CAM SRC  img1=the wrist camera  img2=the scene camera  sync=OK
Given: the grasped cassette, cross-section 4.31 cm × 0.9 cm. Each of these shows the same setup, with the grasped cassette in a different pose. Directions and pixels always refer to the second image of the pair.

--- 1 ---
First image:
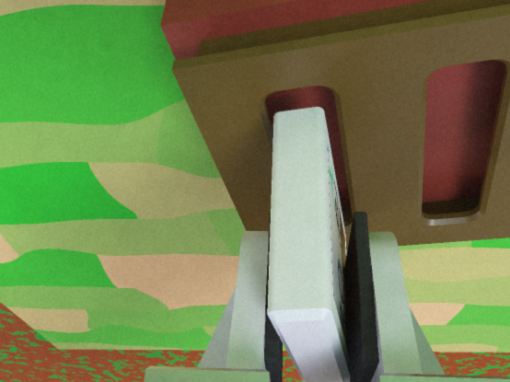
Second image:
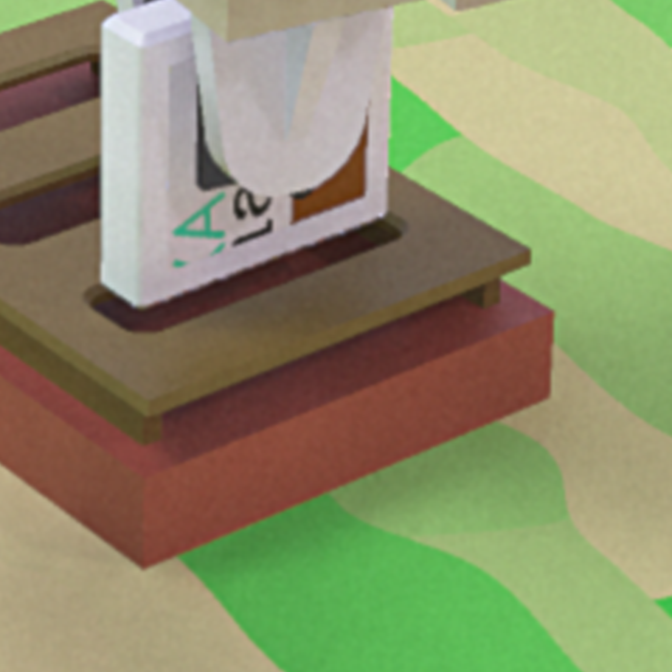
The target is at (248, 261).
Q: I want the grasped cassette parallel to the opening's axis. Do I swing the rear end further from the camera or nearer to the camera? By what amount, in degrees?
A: 0°
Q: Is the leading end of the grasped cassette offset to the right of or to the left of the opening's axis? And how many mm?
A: 0 mm
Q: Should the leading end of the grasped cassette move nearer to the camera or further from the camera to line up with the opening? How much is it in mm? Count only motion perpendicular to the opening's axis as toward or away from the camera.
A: 0 mm
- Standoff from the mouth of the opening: 1 mm

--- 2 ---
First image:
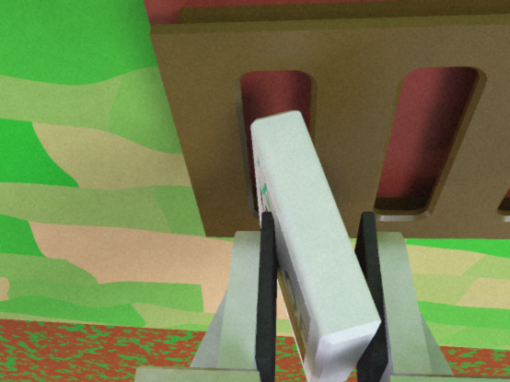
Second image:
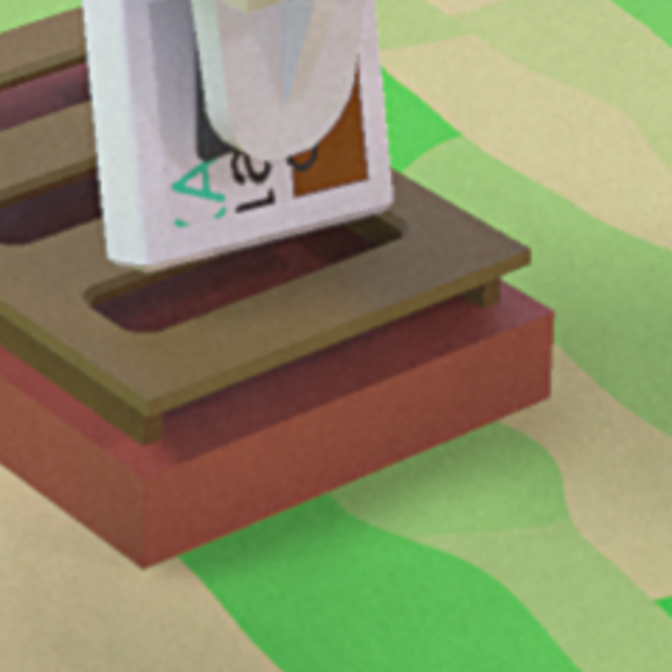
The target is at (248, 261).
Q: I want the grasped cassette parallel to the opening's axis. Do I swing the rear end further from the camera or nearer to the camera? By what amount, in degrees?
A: Nearer, 17°
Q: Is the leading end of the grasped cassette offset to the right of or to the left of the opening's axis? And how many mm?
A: Right, 1 mm
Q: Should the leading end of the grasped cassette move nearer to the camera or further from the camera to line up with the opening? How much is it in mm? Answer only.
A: 0 mm
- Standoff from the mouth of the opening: 4 mm

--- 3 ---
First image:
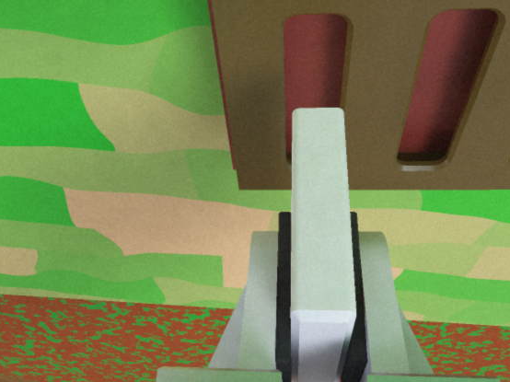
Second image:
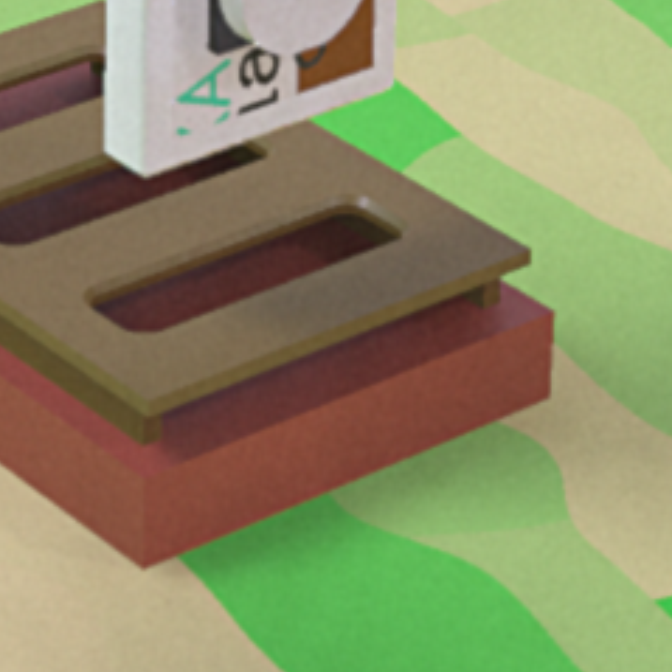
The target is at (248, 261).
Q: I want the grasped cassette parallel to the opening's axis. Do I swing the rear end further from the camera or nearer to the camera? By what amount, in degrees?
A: 0°
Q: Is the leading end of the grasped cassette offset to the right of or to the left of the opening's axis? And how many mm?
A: 0 mm
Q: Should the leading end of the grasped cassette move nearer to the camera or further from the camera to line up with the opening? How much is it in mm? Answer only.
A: 0 mm
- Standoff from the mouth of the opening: 21 mm

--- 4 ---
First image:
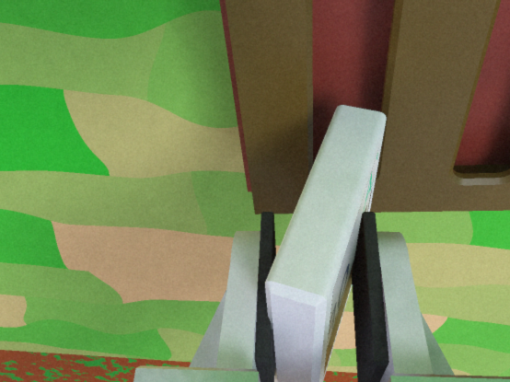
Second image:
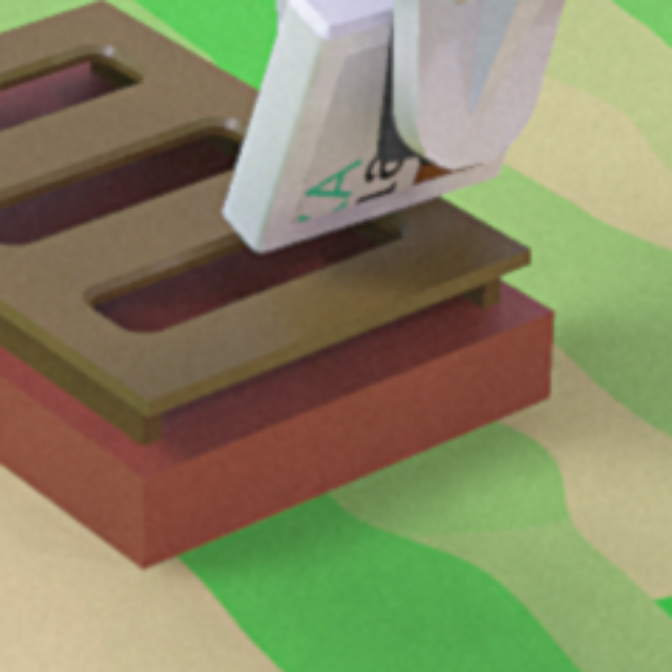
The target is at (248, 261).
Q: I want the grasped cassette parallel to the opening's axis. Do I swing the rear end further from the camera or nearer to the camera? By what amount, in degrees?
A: Further, 12°
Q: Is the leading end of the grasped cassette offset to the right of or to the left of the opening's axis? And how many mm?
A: Right, 15 mm
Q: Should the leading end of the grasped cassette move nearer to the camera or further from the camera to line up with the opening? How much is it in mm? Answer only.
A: Nearer, 15 mm
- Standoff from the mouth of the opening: 2 mm

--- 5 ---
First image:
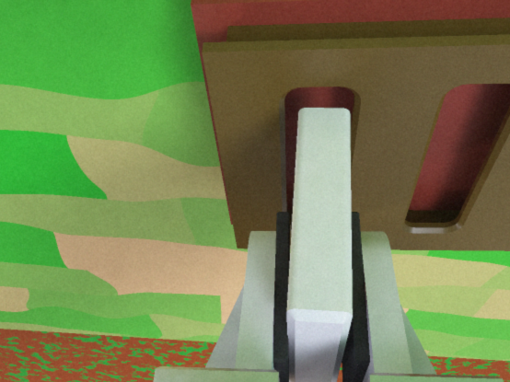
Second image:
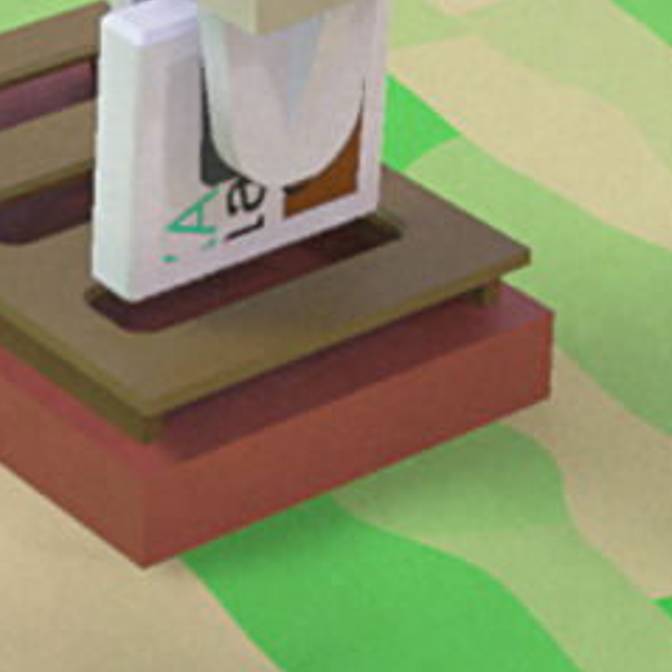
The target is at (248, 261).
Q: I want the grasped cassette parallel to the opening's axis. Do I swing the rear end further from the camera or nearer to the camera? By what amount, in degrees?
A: Further, 2°
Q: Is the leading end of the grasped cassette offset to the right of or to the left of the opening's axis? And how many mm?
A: Left, 2 mm
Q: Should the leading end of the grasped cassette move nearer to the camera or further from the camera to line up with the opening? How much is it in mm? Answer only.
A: 0 mm
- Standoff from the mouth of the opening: 3 mm

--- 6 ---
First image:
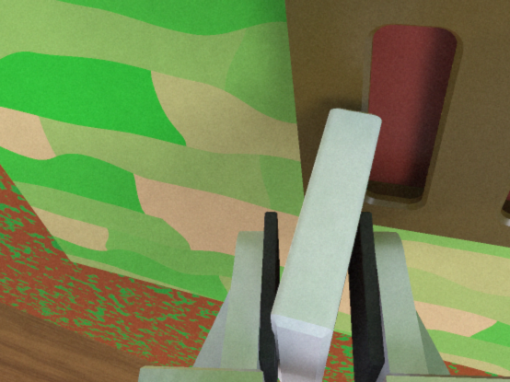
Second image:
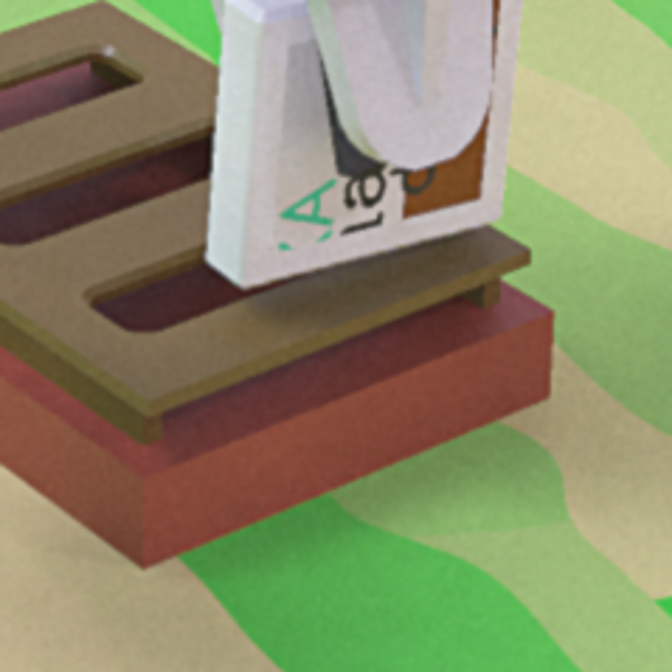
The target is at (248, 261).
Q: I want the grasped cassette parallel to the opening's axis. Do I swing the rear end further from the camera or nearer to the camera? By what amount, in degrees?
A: Nearer, 1°
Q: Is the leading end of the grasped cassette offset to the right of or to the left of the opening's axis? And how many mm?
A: Right, 14 mm
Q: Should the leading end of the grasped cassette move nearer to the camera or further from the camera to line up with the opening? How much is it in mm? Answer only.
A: 0 mm
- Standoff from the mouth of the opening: 3 mm
